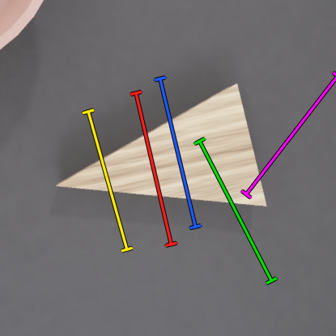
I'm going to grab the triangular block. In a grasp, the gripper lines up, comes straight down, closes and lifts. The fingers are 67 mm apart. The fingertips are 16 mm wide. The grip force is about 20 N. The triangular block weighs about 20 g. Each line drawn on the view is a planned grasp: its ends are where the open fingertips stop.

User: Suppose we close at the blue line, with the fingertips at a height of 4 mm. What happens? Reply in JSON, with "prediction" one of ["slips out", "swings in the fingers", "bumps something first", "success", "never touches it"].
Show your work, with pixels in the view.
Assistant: Open fingertips: (160, 78) and (195, 226)
Way in: clear.
The fingers overlap it by 11 mm from their tips.
Width at the pads: 38 mm
Once gripped, the pads press on it about 15° from head-on.
Weight: about 20 g
Center of mass: (183, 157), 1 mm horizontally from the middle of where it's gripped
The pads can hold that.
Answer: {"prediction": "success"}
